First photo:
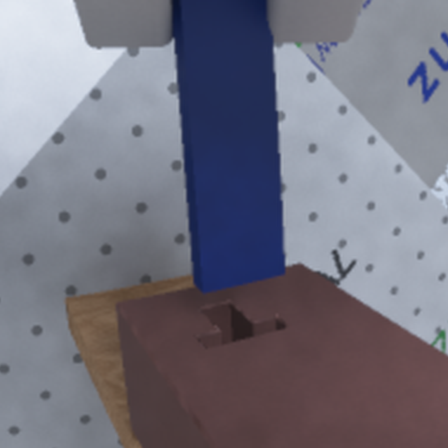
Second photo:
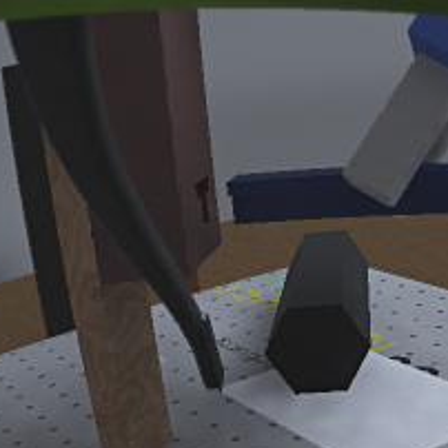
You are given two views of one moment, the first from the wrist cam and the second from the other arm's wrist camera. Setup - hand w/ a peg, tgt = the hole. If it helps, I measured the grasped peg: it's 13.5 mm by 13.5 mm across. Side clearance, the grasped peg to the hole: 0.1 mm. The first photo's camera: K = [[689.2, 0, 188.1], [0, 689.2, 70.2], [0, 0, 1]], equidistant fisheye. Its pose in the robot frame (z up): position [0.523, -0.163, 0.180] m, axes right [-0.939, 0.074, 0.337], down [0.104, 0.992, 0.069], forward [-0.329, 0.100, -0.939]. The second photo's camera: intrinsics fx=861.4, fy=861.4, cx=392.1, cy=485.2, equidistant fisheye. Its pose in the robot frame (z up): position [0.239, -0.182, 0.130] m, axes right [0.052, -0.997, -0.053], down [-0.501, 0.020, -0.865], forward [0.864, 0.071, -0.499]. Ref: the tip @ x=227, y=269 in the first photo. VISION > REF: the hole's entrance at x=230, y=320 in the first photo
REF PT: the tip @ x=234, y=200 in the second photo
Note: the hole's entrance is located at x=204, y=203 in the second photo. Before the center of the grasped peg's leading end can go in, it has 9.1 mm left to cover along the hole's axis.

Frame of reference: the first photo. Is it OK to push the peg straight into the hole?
Yes. It's lined up and straight, so guide it straight in.
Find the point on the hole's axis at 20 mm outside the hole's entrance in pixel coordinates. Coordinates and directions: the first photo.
x=223, y=204
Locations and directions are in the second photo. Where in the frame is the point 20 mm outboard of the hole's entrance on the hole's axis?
x=270, y=197
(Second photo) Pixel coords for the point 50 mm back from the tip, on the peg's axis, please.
x=405, y=190
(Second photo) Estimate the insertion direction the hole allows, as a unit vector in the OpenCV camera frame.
[-1.00, 0.02, 0.07]
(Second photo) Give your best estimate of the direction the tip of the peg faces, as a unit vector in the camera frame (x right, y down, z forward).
[-1.00, 0.02, 0.07]
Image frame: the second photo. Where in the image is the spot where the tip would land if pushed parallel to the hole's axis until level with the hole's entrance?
x=204, y=203
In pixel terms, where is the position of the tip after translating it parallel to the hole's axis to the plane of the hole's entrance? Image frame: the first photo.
x=230, y=320
